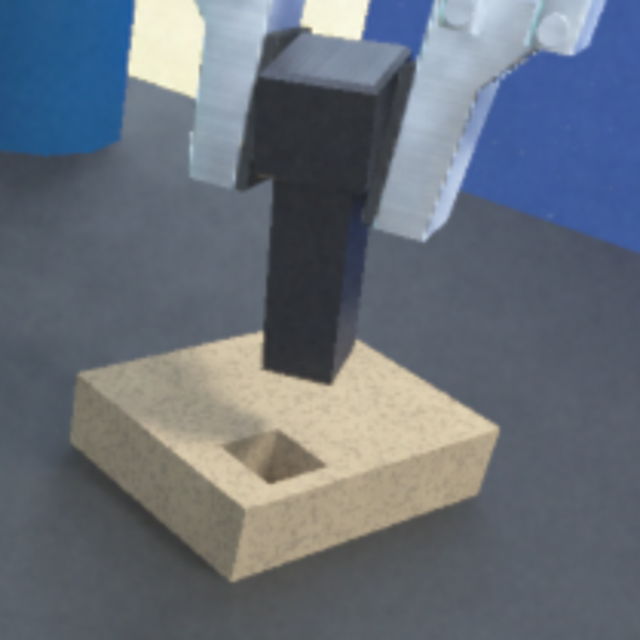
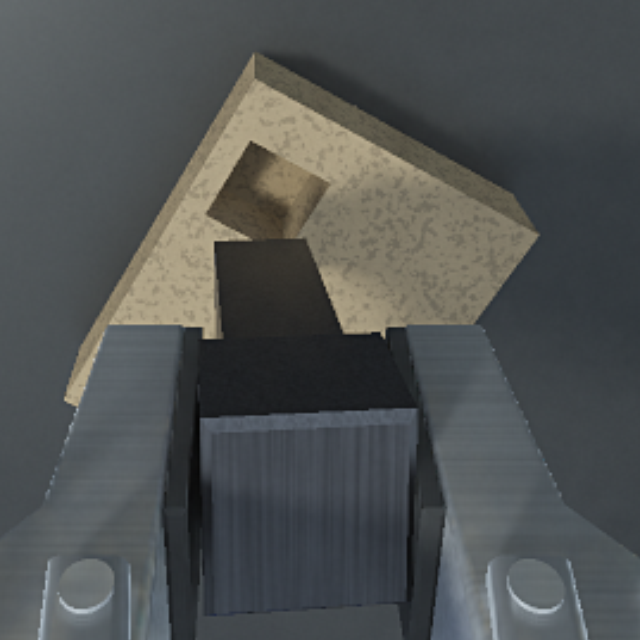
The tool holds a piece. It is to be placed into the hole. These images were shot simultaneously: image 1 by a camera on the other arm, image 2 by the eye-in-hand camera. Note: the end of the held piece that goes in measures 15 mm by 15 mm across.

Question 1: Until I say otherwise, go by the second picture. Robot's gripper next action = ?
Swing the piece's tail end 5 degrees left and 9 degrees away from the camera, pivoting on its tip. Roll it 30 degrees clockwise, as seen from its tail end. Shift the piece 2 mm right and 5 mm toward the camera. Then push it straight in.
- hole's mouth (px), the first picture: [273, 455]
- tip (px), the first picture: [307, 360]
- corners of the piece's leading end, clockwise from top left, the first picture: [286, 336], [351, 350], [329, 386], [263, 370]
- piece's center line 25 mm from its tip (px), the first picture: [318, 249]
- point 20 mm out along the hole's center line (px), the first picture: [292, 371]
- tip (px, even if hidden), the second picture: [259, 282]
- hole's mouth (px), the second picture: [267, 199]
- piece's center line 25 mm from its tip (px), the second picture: [274, 351]
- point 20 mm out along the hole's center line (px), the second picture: [269, 251]
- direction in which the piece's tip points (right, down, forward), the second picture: [-0.08, -0.16, 0.98]
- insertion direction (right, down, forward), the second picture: [0.00, -0.31, 0.95]
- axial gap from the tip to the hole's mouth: 21 mm
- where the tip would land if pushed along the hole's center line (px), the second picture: [259, 225]
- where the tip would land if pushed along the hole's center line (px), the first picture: [288, 447]
